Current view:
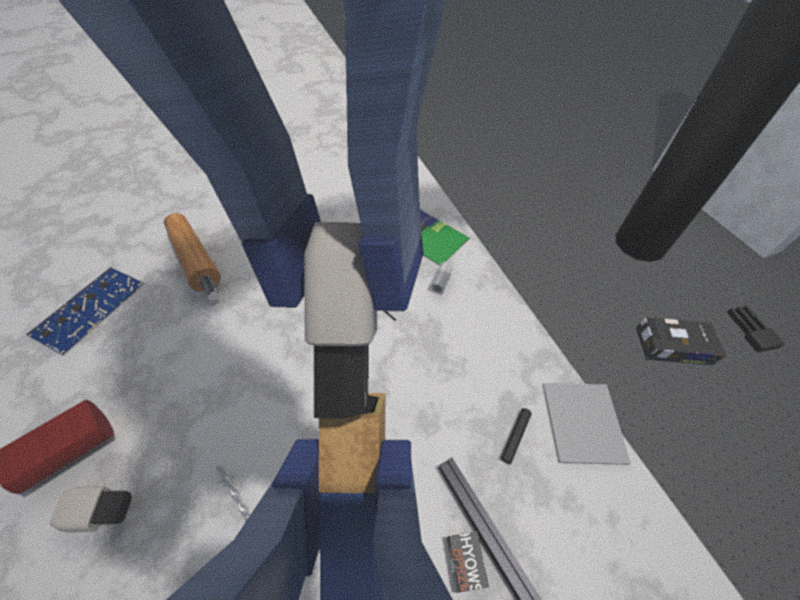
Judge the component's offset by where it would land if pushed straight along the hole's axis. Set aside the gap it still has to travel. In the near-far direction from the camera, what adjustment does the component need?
Move it farther from the camera.
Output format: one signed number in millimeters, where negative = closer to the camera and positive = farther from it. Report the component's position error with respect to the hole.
-6.6
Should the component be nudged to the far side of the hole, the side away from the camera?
Yes
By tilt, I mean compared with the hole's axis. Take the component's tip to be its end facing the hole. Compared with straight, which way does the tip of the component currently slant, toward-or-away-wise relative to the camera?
Away from the camera
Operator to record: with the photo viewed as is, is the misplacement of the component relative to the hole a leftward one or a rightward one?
Leftward
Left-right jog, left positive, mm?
-2.5 mm
